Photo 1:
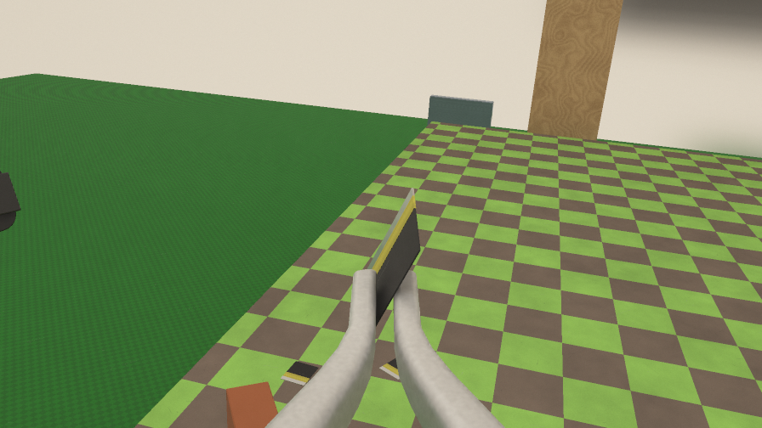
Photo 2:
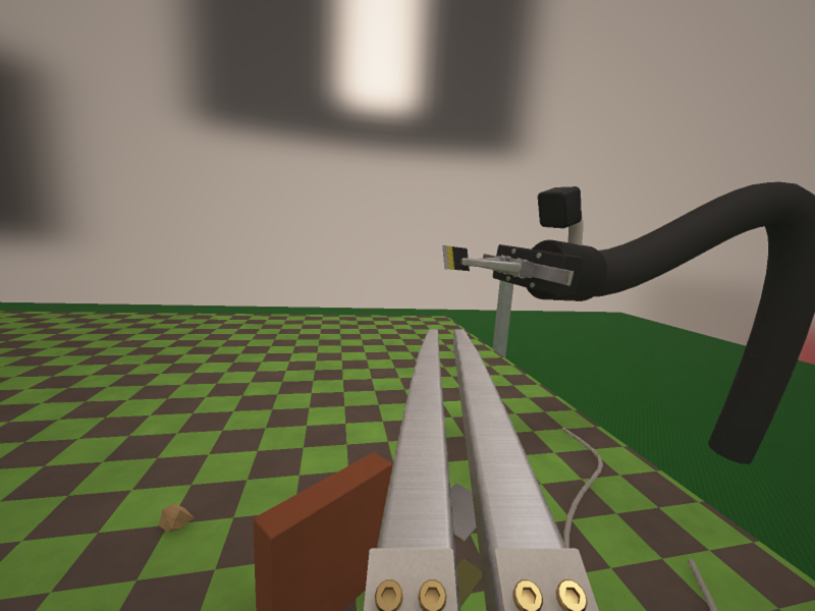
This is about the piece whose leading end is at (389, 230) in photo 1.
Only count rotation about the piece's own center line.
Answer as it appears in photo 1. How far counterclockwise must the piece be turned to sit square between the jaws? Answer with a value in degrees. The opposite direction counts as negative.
26.1
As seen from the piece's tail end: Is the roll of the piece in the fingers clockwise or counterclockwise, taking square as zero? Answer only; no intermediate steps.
Clockwise
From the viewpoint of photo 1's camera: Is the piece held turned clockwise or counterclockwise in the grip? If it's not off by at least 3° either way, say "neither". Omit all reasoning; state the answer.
Clockwise
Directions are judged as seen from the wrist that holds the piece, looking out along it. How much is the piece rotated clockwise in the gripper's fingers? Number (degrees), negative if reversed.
26.1
